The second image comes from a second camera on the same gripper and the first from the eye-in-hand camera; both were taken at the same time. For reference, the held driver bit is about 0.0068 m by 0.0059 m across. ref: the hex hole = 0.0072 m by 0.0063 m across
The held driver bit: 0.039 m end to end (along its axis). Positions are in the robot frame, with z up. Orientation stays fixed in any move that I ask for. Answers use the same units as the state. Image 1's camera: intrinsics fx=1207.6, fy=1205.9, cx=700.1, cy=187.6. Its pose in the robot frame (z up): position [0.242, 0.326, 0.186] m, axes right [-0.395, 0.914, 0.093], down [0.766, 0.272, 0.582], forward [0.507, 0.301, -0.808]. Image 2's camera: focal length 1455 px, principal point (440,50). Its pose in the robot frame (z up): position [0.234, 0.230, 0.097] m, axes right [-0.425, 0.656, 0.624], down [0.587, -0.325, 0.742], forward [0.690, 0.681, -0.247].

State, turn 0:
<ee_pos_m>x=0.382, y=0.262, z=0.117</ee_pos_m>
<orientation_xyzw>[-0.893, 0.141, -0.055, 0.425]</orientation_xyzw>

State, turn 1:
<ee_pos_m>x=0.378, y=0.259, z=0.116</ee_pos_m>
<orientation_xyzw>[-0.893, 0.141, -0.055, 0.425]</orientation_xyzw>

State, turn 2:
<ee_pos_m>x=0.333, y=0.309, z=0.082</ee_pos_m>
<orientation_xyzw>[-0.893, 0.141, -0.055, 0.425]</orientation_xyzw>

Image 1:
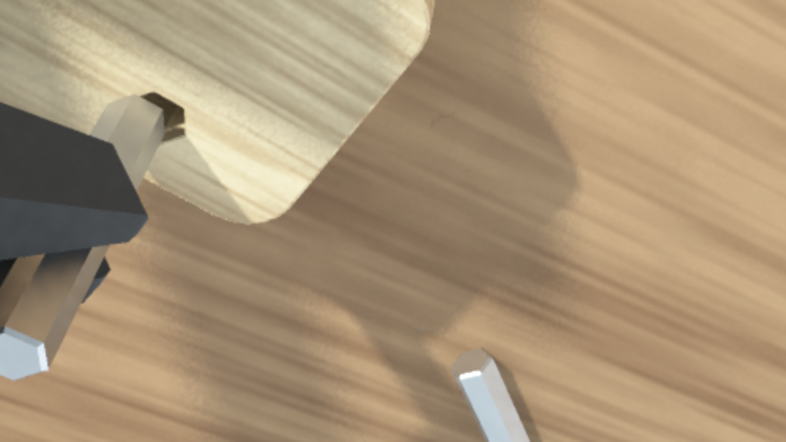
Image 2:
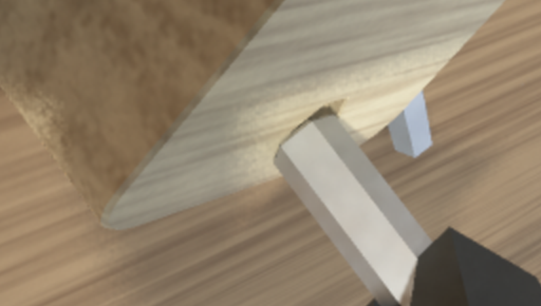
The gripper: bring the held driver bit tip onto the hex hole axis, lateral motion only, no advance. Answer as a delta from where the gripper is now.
x=0.000, y=0.002, z=0.000
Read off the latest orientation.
[-0.893, 0.141, -0.055, 0.425]
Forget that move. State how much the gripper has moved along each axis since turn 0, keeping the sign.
x=-0.049, y=0.047, z=-0.035
